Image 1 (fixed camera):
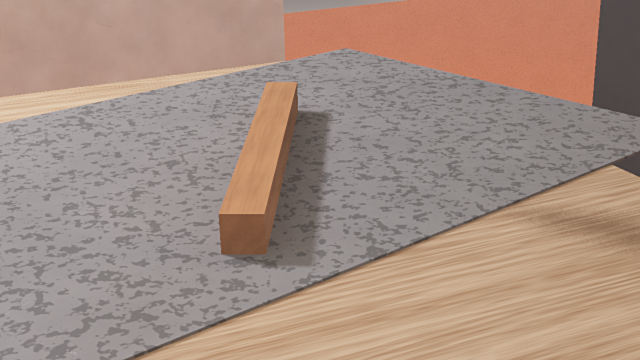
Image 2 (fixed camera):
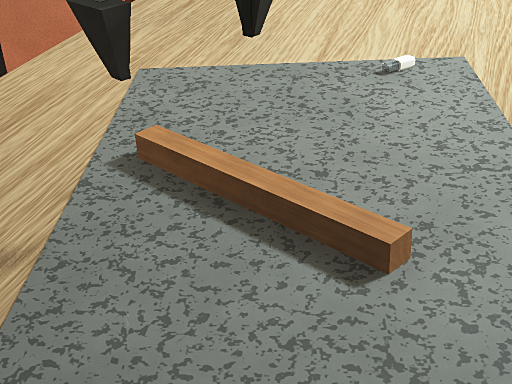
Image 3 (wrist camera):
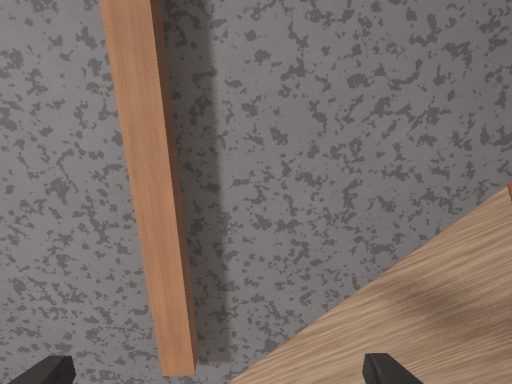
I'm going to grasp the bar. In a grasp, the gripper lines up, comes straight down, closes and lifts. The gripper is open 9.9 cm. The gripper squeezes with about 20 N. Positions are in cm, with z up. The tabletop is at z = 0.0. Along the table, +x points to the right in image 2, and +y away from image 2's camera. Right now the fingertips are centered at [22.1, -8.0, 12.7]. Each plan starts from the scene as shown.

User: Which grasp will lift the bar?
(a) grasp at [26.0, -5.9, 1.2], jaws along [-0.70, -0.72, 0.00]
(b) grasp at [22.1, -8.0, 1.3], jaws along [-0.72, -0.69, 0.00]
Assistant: (a)

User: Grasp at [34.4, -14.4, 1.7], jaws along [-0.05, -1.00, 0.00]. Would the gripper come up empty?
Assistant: Yes

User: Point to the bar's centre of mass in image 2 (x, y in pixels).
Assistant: [254, 187]

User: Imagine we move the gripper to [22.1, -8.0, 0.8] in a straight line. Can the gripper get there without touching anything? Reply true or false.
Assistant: false

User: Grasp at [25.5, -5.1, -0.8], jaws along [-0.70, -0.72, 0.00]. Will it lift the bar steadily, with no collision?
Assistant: No.

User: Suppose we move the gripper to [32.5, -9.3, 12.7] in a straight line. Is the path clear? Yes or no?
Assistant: Yes
